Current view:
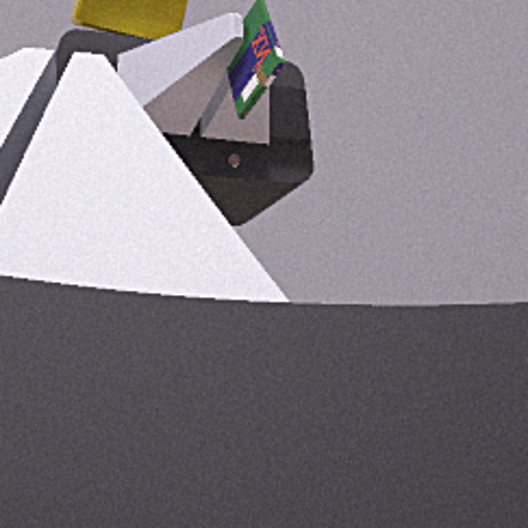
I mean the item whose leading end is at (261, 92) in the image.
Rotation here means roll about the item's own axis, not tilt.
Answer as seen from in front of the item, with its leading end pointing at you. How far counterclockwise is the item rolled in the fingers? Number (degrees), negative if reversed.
-10
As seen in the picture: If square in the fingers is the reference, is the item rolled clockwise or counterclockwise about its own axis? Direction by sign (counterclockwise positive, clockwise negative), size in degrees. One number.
-10
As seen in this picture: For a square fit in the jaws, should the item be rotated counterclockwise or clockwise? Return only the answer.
Counterclockwise
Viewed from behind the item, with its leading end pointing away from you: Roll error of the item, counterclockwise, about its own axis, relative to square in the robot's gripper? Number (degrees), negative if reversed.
10
